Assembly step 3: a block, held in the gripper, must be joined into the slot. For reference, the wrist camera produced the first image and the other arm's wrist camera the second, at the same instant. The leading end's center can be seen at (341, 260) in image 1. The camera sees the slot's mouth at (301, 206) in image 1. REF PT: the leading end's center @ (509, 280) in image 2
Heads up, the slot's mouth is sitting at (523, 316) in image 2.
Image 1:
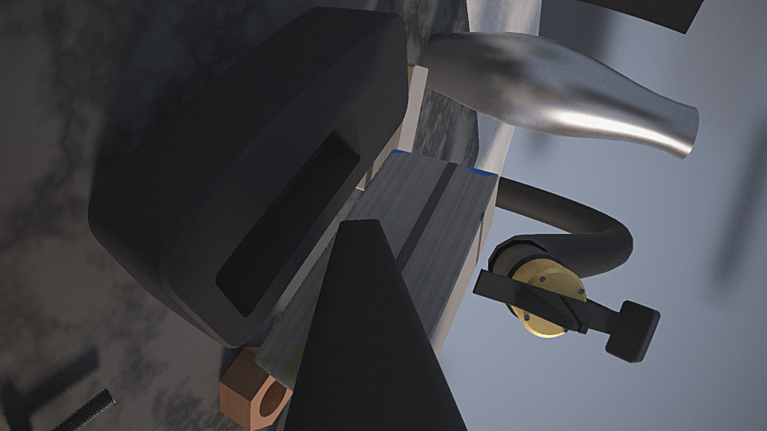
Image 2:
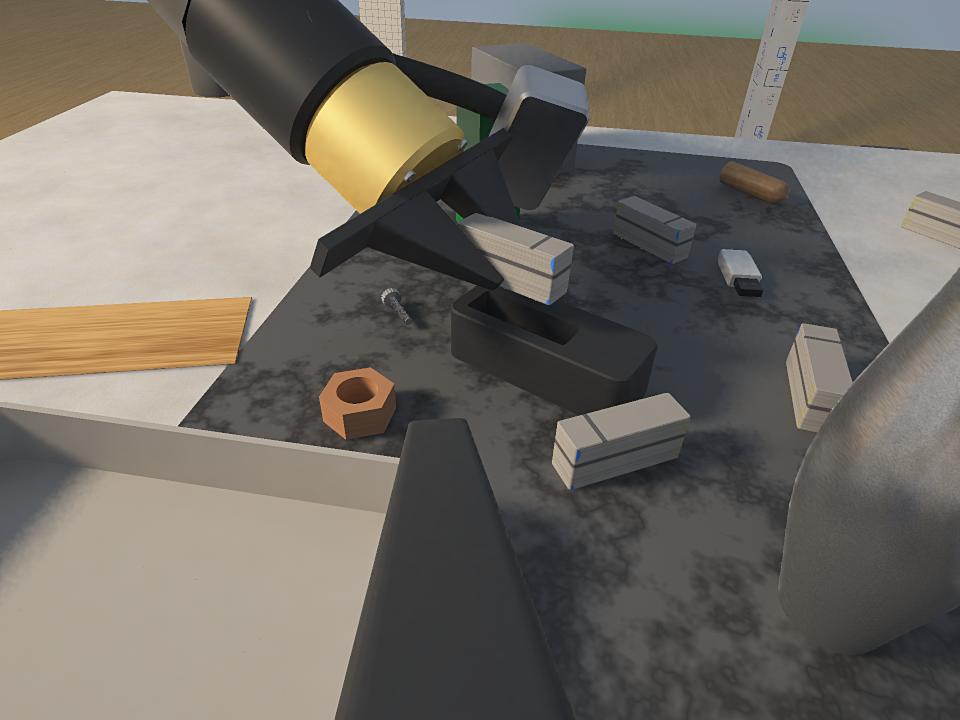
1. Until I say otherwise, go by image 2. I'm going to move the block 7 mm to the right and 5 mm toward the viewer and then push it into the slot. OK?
No. Swing the block's back end 2° toward the viewer, pivoting on its leading end. Then make that move, and slide it straight in.
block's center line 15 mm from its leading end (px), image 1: (418, 288)
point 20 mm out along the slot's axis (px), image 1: (388, 237)
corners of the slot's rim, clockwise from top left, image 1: (353, 106), (361, 158), (246, 320), (212, 279)
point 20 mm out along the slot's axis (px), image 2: (526, 276)
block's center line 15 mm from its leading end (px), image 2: (512, 248)
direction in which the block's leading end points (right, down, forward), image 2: [-0.06, 0.81, 0.58]
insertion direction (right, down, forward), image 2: [-0.03, 0.79, 0.61]
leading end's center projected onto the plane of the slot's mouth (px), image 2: (507, 309)
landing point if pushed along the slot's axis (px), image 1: (277, 234)

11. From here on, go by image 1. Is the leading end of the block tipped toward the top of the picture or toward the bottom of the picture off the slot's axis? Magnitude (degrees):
1° down

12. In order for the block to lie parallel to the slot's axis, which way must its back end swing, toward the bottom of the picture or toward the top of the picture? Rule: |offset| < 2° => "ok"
ok

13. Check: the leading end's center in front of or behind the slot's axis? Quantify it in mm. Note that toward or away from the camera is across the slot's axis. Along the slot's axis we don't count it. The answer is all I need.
5 mm in front

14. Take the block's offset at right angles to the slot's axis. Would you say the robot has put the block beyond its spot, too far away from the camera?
No
